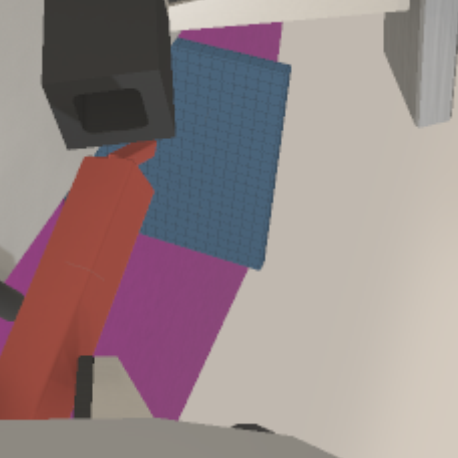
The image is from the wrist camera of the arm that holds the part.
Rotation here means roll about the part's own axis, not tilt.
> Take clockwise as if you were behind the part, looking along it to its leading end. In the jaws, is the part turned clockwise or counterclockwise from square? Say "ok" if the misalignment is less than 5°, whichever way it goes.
counterclockwise
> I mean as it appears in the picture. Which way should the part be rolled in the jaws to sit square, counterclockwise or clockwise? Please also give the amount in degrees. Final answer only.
clockwise, 25°
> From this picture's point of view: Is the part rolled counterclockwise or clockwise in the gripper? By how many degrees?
counterclockwise, 25°
